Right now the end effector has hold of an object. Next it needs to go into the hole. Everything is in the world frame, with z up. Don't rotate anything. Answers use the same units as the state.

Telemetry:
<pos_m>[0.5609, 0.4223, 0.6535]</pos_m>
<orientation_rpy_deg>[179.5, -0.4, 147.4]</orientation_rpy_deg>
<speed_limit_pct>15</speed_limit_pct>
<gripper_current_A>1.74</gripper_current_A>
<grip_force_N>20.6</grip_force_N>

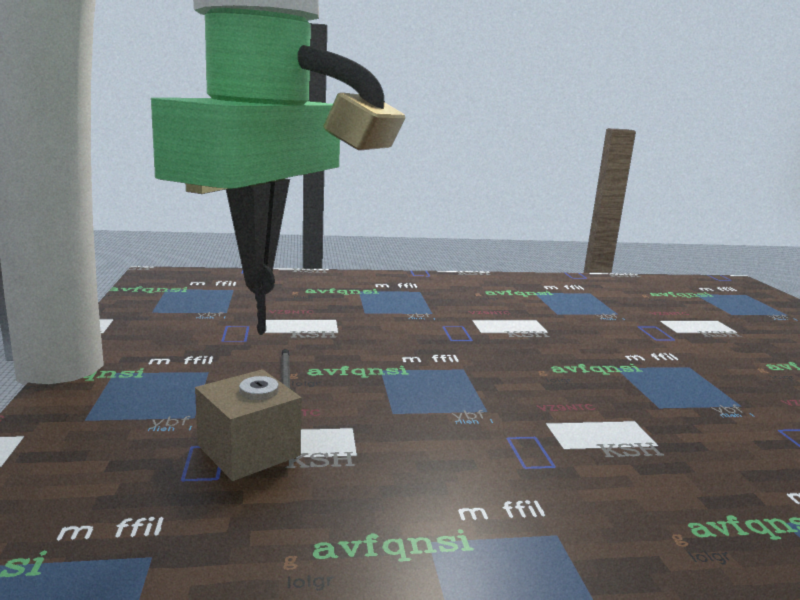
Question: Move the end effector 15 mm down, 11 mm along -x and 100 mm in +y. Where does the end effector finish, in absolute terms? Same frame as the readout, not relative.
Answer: [0.5499, 0.5223, 0.6385]
